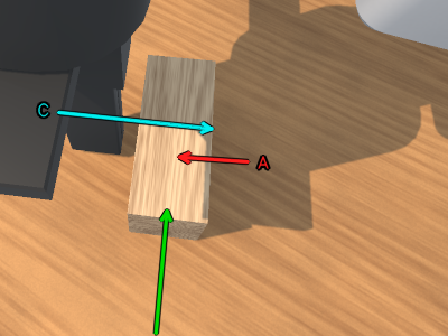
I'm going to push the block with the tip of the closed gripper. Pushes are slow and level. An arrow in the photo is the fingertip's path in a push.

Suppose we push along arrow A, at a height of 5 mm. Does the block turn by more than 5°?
No
